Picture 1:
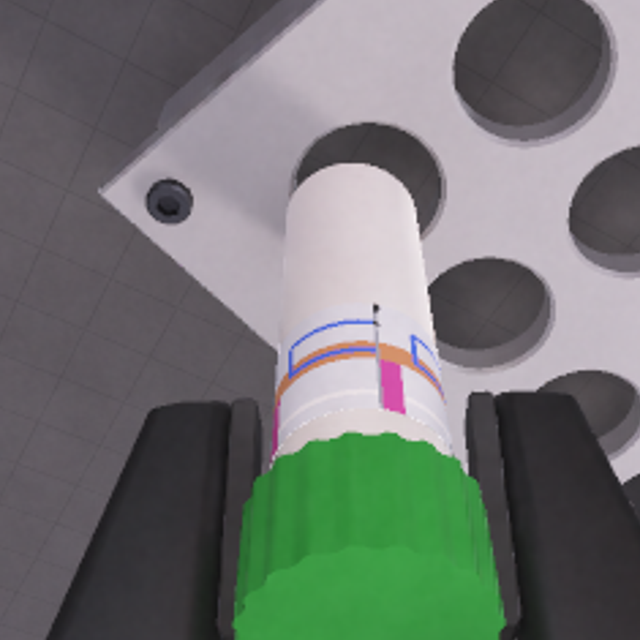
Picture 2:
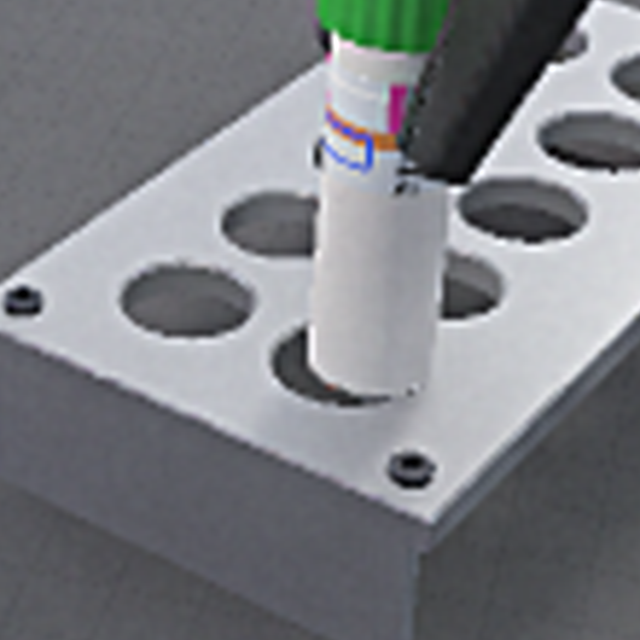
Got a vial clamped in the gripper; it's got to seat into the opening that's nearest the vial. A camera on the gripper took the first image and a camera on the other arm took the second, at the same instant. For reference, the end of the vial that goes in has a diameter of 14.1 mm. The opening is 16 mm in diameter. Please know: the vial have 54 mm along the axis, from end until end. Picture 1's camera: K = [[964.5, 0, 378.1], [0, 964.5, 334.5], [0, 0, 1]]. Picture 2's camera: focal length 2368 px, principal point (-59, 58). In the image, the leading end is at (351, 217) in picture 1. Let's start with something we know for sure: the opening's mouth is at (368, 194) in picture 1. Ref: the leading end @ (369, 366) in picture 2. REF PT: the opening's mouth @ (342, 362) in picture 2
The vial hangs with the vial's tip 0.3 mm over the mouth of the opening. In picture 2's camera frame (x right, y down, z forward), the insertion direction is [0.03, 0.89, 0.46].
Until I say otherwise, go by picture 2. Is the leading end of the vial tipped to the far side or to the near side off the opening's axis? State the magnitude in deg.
1° to the near side
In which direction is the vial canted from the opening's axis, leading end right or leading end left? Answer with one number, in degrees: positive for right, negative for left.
-1
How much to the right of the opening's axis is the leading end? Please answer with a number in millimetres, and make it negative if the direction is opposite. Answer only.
3.1
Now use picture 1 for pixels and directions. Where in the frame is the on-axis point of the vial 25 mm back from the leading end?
(357, 359)
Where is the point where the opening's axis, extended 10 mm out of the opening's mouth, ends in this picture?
(370, 240)
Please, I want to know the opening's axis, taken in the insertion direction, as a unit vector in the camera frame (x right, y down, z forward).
[-0.03, -0.58, 0.81]
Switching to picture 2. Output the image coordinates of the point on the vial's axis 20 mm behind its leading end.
(383, 213)
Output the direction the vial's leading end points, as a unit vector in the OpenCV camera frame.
[0.01, 0.89, 0.45]
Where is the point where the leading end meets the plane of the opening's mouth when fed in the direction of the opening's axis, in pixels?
(369, 368)
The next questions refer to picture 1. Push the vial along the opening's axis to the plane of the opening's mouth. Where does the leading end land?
(351, 215)
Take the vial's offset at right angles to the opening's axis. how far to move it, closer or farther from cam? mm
closer, 2.6 mm
